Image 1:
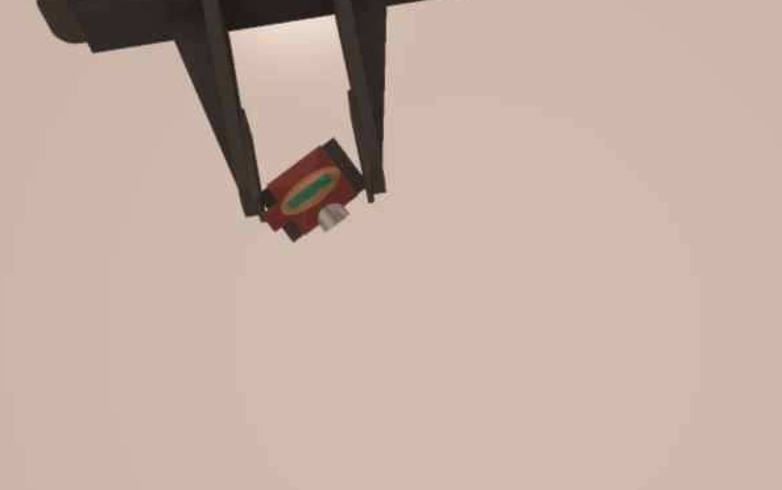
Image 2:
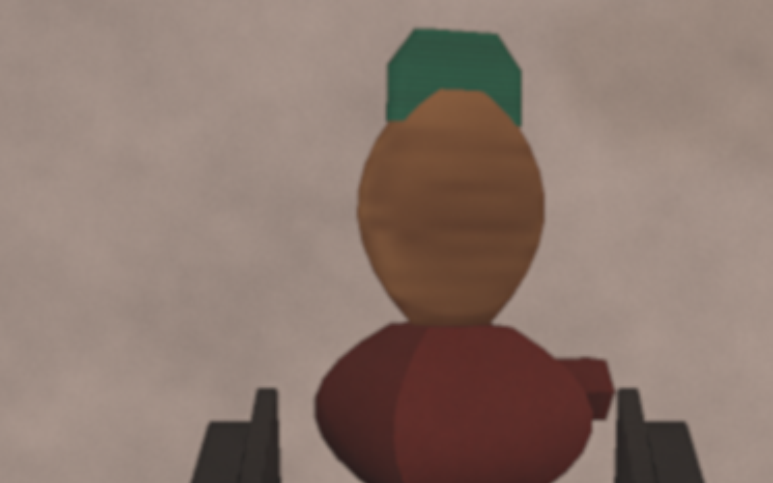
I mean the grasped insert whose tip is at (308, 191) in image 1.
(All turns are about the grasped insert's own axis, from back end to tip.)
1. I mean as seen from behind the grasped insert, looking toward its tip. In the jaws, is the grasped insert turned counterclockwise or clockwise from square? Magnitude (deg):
26° clockwise
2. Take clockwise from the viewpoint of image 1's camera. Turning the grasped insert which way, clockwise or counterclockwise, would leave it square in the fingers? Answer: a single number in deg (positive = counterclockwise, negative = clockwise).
-26
